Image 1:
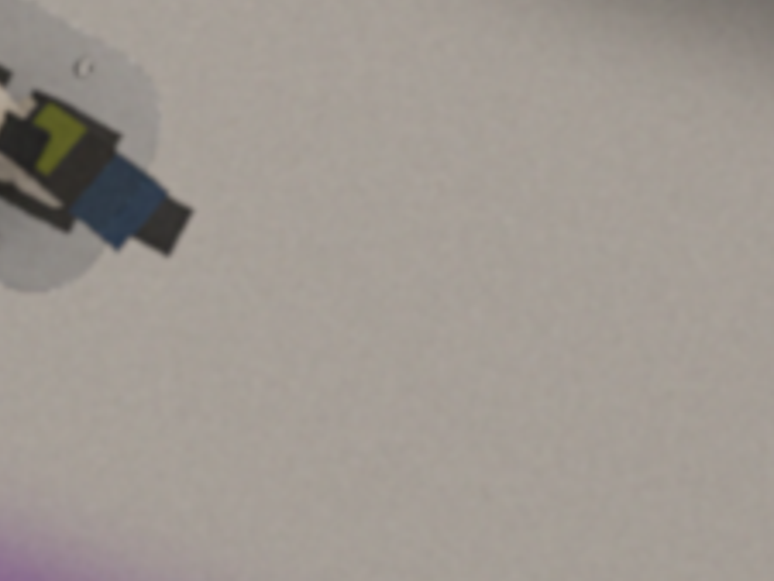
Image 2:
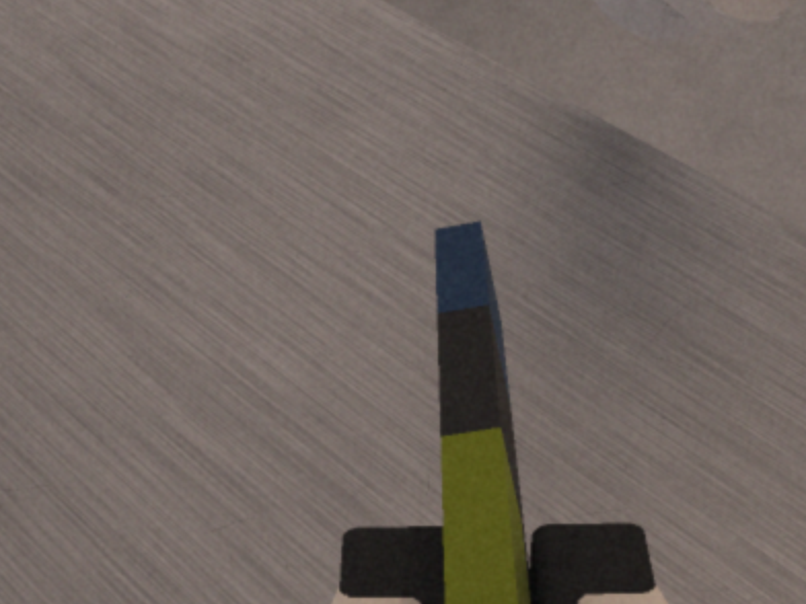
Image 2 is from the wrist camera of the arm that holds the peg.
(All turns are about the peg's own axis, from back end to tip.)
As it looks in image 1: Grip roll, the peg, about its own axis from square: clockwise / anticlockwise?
clockwise
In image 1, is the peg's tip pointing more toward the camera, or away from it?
toward
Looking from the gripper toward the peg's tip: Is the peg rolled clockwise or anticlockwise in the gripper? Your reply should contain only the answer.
anticlockwise
